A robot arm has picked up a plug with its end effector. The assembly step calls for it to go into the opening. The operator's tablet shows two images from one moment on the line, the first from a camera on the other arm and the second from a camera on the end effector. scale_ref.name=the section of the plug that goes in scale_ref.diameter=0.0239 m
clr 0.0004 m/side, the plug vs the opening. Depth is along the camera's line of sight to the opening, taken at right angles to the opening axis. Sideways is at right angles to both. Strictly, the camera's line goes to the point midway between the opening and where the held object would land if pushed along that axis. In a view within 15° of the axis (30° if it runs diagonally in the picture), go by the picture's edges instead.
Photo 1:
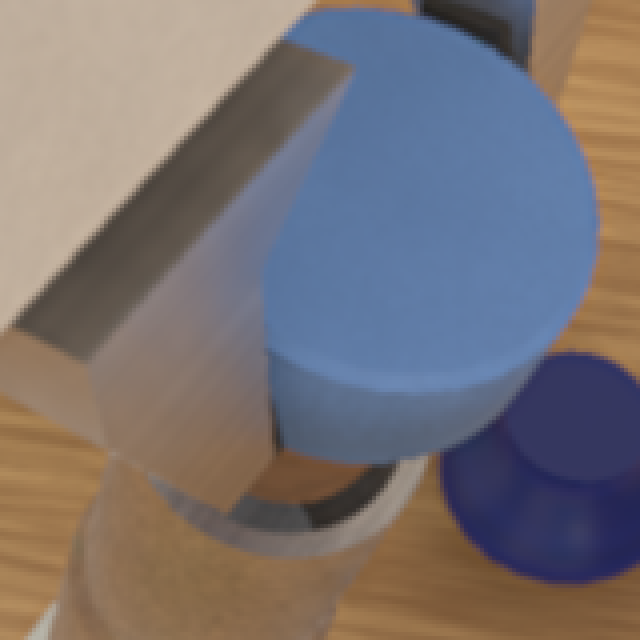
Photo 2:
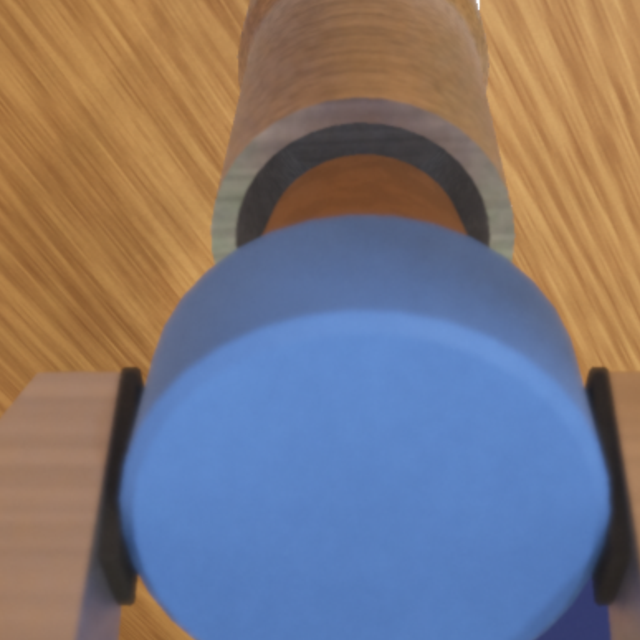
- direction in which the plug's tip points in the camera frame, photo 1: [-0.17, 0.38, 0.91]
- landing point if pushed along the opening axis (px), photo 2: (364, 240)
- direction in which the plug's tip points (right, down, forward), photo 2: [0.00, -0.55, 0.84]
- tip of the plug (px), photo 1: (284, 410)

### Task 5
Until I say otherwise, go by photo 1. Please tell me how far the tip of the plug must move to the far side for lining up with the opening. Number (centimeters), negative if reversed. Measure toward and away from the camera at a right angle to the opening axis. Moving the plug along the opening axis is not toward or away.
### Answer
0.02
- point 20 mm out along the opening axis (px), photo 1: (324, 319)
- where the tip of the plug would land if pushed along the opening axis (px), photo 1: (282, 414)
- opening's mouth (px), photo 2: (362, 243)

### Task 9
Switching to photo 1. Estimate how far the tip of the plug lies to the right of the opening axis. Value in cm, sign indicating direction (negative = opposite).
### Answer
0.02
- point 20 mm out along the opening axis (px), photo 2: (362, 351)
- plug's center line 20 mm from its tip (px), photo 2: (364, 355)
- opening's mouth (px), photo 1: (281, 411)
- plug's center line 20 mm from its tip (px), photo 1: (328, 316)

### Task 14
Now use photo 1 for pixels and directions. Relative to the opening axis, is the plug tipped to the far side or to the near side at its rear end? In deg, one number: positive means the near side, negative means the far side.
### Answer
0
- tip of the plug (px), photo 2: (364, 246)

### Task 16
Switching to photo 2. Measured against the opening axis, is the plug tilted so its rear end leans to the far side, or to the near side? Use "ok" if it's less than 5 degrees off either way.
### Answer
ok

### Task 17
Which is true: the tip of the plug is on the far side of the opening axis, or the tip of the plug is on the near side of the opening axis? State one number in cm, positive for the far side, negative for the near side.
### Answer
-0.03
